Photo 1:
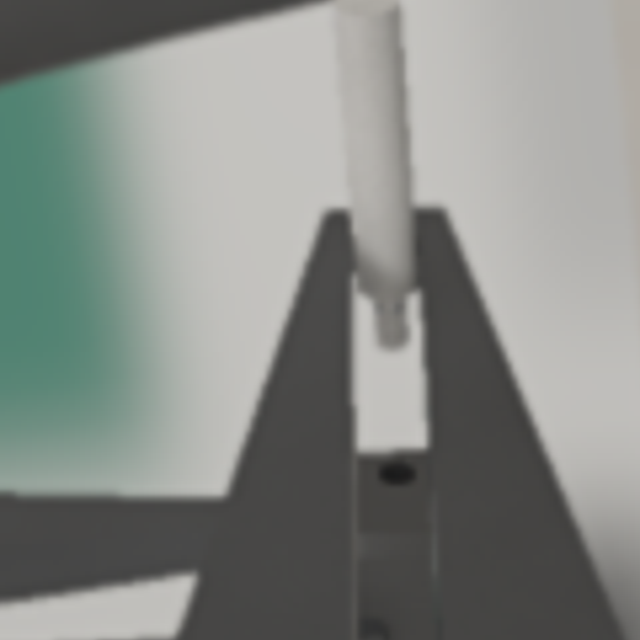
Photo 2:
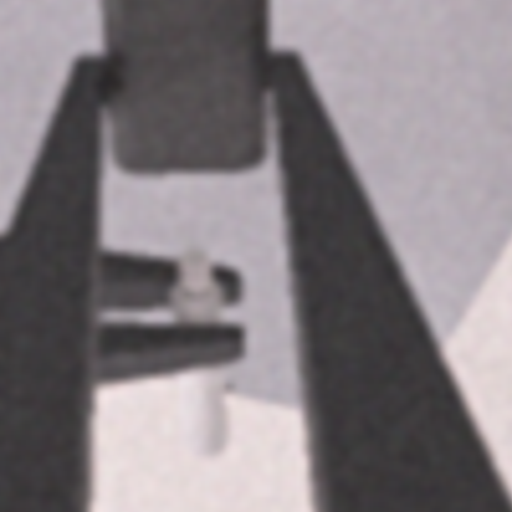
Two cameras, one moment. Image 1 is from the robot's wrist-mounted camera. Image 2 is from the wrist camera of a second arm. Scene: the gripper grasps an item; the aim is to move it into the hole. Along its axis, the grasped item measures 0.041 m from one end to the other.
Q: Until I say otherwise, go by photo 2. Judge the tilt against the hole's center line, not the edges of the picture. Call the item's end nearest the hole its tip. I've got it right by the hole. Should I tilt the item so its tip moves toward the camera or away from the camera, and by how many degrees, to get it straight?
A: Tip toward the camera, 2°

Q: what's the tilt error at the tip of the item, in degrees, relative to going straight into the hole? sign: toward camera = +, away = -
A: -2°

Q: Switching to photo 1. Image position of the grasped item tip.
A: [392, 341]

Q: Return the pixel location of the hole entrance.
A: [397, 473]

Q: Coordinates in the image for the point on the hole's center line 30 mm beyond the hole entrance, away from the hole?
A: [389, 267]

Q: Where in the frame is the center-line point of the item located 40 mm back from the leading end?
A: [367, 11]

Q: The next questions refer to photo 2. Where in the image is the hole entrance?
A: [214, 140]

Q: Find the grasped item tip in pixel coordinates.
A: [194, 257]

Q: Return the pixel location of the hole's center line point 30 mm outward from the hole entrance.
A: [216, 296]

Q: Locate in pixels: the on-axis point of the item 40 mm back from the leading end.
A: [204, 435]

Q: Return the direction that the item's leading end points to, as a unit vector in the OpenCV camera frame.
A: [-0.03, -0.84, -0.54]

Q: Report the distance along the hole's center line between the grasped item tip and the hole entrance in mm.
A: 21.9 mm

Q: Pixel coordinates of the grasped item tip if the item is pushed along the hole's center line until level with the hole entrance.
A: [191, 140]

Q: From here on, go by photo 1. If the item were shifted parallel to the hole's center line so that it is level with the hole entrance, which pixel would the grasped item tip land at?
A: [398, 488]

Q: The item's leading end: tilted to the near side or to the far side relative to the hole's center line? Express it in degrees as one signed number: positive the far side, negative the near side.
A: -1
